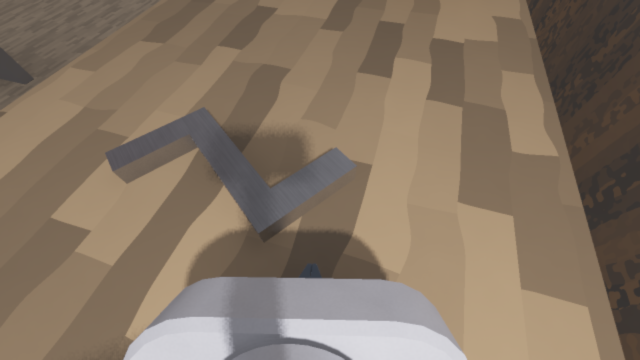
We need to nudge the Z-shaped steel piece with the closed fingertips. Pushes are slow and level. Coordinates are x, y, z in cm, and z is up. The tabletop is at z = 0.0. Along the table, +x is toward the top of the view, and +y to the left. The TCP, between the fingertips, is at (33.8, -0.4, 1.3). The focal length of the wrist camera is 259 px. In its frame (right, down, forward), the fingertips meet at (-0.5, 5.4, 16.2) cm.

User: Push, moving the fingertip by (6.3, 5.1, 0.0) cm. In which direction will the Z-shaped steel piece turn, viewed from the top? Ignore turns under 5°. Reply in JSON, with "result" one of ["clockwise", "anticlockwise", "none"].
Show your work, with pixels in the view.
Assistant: The push goes from (312, 266) to (247, 182).
In the view, it goes mostly up.
The center of mass is at (230, 165).
The push's line passes through the center of mass.
Pushing up, through the center of mass, slides it with almost no turn.
Answer: {"result": "none"}

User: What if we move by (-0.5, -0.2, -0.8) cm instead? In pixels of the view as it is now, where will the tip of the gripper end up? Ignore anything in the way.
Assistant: (315, 277)

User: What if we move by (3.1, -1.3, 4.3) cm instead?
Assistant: (332, 186)
